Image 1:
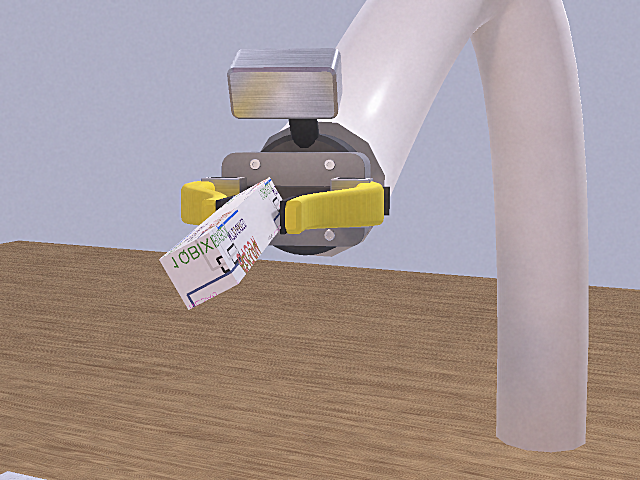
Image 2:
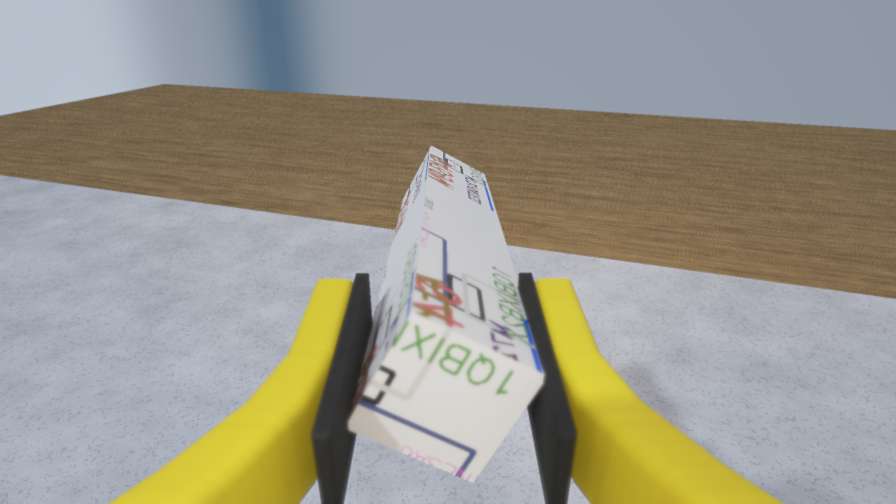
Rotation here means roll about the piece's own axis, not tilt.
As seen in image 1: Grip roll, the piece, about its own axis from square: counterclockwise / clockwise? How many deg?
counterclockwise, 28 degrees
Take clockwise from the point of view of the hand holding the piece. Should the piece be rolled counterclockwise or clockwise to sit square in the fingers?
counterclockwise
